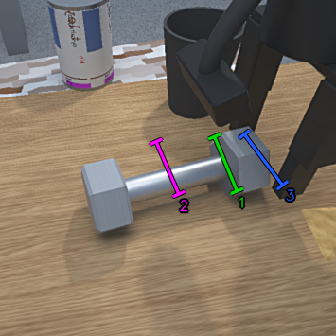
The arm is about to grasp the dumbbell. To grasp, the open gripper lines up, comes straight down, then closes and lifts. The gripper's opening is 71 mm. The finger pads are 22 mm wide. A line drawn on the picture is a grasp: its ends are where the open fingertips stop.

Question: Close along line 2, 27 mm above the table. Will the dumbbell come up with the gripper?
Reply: Yes.
